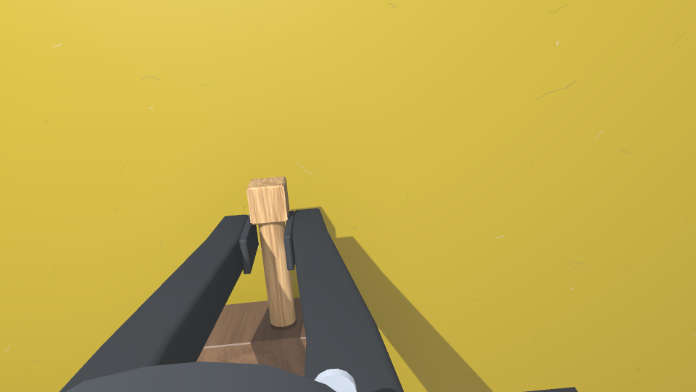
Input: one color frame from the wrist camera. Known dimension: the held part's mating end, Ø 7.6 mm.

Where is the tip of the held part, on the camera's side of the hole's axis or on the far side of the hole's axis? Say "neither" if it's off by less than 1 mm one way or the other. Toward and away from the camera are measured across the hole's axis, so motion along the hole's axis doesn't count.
neither
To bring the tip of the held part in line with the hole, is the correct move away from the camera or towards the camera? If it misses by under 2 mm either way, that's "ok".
ok
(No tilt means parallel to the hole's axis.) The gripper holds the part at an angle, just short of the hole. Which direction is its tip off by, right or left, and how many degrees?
Left, 2 degrees
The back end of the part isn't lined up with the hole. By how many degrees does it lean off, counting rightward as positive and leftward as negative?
+2°
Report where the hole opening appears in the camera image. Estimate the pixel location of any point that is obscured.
[283, 323]
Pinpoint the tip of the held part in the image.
[283, 320]
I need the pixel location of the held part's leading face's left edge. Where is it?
[270, 322]
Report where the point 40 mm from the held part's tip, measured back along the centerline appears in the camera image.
[267, 193]
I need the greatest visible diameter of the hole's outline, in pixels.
28 px
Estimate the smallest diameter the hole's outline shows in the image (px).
13 px
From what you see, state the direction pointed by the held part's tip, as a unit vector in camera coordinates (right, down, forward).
[0.07, 0.95, 0.30]
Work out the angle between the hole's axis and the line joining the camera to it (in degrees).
62 deg
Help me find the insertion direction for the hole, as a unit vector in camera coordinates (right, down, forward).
[0.11, 0.95, 0.30]
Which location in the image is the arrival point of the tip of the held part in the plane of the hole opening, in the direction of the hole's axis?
[283, 324]
